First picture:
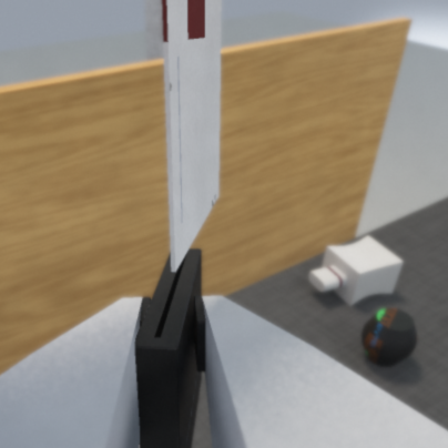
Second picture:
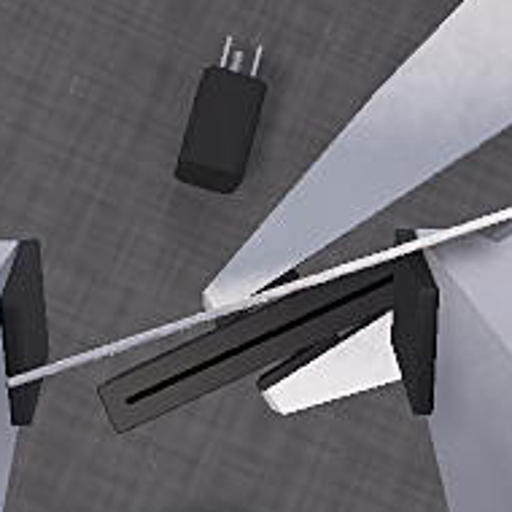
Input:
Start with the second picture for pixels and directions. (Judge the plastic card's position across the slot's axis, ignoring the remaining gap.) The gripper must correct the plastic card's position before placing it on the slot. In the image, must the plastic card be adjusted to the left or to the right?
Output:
To the right

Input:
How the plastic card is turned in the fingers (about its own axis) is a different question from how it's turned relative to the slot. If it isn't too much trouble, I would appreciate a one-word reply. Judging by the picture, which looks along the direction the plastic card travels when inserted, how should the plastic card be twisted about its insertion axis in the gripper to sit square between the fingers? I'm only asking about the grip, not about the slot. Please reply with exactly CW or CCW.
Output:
CW

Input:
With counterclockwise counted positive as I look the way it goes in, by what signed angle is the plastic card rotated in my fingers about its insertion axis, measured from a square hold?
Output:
17.2°

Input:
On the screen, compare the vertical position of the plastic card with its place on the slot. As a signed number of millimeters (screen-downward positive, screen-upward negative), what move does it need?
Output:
+6.4 mm

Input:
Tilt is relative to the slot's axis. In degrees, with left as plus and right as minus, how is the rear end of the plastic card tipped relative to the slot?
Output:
-2.2°

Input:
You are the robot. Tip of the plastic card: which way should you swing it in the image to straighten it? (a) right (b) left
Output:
a

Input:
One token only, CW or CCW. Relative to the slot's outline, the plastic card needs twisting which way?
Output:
CCW

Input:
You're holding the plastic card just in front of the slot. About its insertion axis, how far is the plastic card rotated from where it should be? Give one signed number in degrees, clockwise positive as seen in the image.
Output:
+6.3°
